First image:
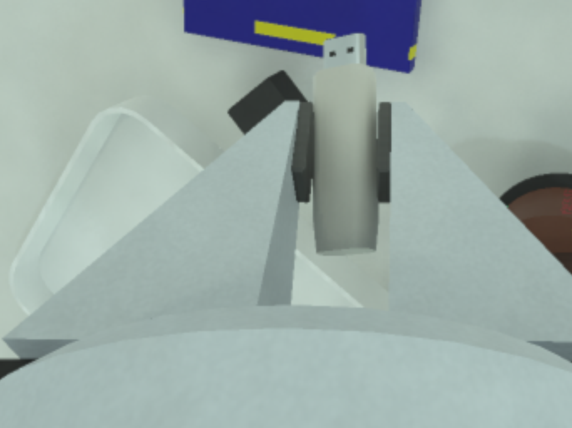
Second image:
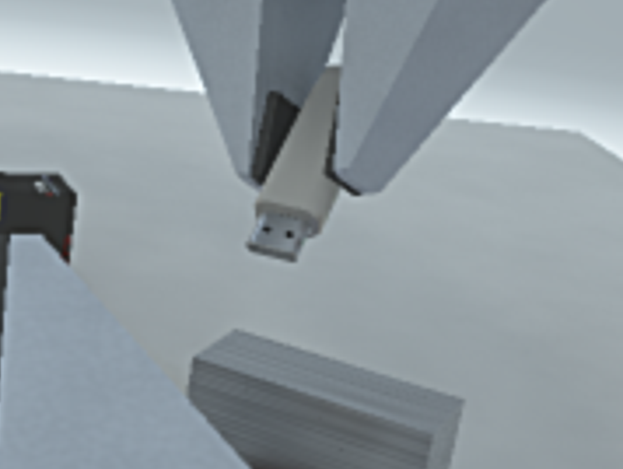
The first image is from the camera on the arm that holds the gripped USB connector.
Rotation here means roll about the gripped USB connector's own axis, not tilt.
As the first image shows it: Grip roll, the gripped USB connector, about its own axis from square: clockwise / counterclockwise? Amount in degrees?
23° counterclockwise

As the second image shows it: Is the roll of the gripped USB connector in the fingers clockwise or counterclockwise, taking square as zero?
Clockwise

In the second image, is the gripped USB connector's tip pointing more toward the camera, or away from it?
Toward
